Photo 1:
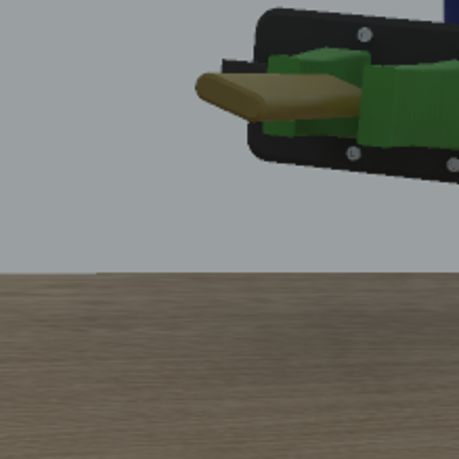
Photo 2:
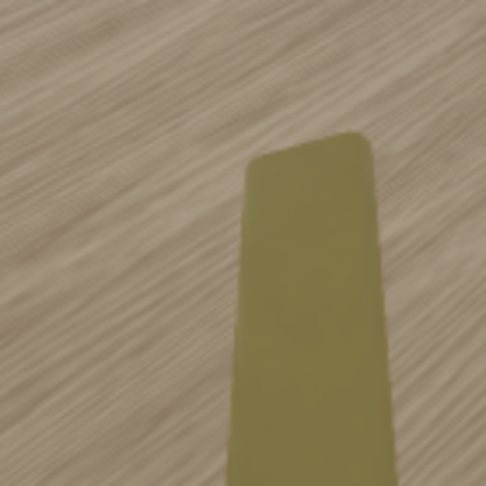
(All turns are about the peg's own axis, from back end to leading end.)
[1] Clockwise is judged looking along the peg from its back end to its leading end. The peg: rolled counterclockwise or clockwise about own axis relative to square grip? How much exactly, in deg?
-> Counterclockwise, 17.3°
